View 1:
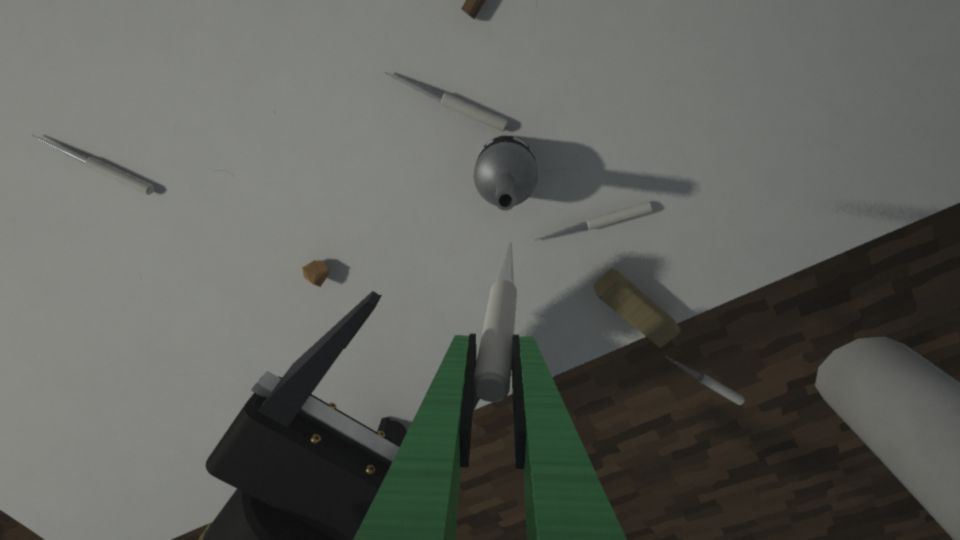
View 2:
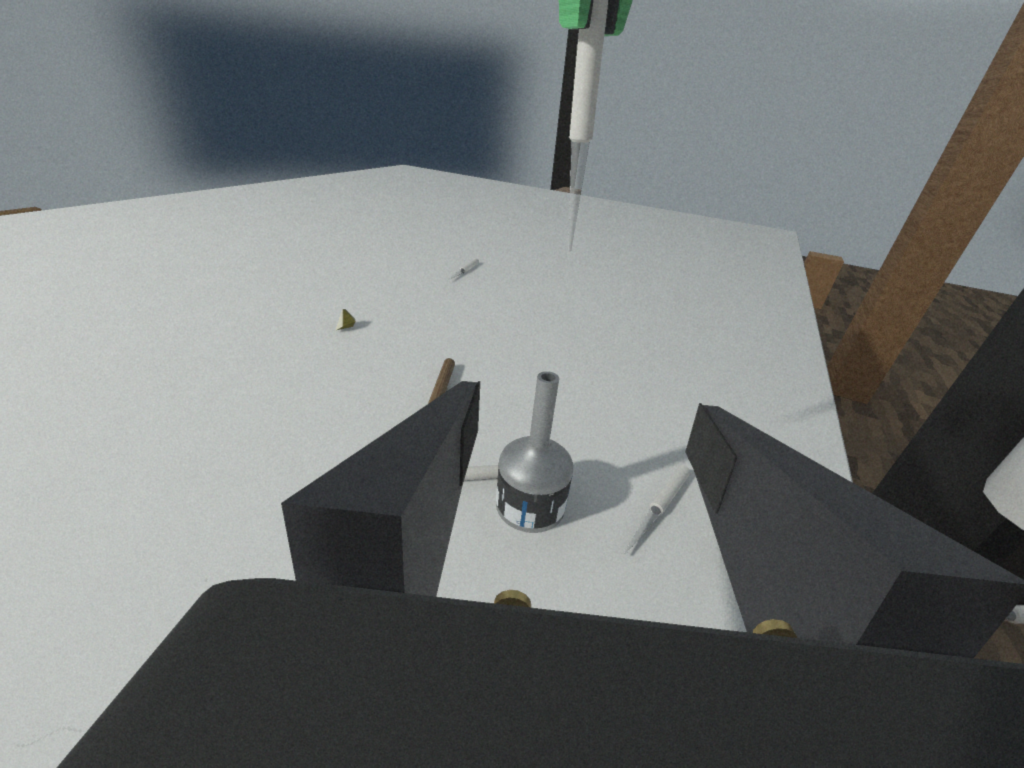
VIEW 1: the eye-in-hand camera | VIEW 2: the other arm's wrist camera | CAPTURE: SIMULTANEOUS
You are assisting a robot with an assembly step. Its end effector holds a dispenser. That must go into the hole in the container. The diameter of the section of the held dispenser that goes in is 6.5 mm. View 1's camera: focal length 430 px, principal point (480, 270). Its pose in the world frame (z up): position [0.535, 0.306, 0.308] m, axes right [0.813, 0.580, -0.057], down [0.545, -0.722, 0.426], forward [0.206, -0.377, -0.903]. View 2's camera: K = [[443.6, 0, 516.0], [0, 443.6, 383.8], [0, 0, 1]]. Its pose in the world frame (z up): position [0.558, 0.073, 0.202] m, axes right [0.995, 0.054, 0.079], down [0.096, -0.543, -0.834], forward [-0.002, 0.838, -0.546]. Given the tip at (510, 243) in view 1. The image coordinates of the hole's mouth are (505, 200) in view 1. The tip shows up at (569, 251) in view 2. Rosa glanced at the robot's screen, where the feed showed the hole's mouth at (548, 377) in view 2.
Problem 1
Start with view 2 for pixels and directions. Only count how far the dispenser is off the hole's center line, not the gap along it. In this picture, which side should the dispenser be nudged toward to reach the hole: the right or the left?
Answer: It should be nudged toward the left.

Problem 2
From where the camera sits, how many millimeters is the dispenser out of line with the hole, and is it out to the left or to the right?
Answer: 1.4 mm, to the right

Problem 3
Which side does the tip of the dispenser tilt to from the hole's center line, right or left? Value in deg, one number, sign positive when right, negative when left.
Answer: +3
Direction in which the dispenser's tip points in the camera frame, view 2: [-0.03, 0.82, 0.57]
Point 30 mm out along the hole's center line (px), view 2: (556, 320)
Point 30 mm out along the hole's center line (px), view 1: (505, 218)
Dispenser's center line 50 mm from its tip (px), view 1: (501, 306)

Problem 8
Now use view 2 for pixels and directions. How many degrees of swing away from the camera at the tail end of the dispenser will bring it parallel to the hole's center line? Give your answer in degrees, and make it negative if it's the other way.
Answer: +2
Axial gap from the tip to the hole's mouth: 60.8 mm
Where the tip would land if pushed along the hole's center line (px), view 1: (509, 200)
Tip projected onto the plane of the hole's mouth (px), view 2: (551, 375)
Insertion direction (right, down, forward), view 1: [0.06, -0.43, 0.90]

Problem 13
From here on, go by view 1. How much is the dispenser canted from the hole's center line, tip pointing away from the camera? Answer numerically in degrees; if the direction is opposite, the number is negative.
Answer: 0
